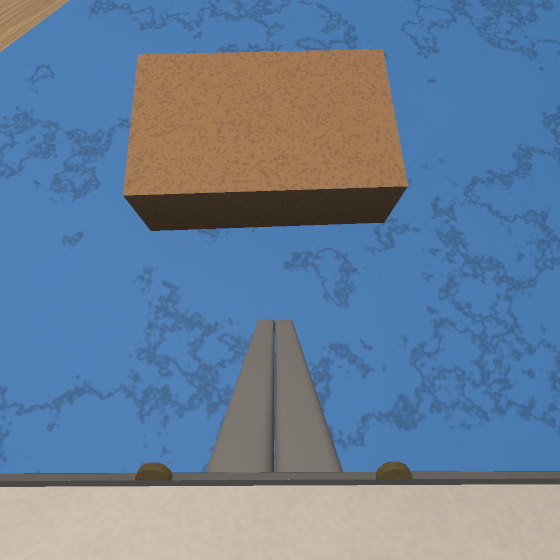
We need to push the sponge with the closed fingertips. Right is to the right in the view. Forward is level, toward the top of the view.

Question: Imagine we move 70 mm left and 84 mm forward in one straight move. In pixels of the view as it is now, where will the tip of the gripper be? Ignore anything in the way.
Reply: (110, 135)

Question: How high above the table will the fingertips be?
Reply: 17 mm

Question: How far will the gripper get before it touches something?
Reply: About 57 mm
